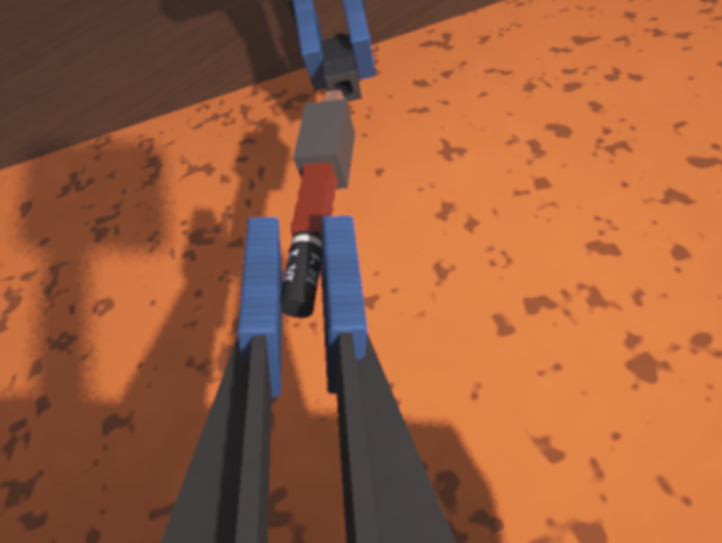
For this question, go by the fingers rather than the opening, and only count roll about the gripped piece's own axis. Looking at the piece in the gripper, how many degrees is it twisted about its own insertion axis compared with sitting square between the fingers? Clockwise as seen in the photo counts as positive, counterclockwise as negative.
-16°
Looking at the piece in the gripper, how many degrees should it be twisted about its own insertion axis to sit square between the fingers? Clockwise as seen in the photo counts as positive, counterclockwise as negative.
16°
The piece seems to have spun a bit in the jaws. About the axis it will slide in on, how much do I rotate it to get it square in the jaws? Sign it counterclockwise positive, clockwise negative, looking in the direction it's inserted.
-16°
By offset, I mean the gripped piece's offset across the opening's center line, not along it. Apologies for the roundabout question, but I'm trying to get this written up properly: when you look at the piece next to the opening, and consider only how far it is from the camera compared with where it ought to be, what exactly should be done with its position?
Move it farther from the camera
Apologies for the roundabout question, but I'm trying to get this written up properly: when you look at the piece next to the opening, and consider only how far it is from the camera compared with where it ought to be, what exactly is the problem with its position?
It's too close to the camera
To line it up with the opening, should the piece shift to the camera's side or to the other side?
the other side
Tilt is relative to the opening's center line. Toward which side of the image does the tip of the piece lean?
Right
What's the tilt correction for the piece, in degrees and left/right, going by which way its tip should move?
11° left
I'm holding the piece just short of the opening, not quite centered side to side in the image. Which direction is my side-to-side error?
Leftward.
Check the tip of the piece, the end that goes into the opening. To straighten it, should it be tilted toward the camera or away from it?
Away from it
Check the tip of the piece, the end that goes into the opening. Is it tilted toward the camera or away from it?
Toward the camera
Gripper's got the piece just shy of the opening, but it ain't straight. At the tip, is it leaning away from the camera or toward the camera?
Toward
